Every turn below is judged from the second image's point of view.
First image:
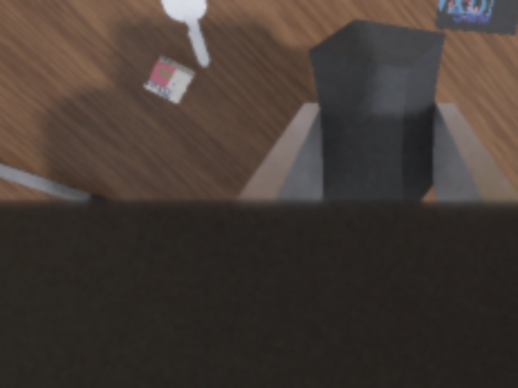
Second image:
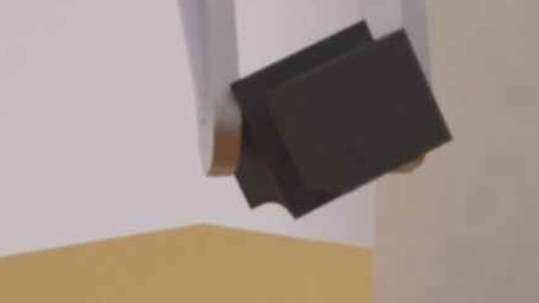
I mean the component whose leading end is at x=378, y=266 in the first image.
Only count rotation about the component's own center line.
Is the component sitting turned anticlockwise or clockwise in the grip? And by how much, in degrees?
Anticlockwise, 25.2 degrees
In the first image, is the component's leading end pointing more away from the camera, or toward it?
Away
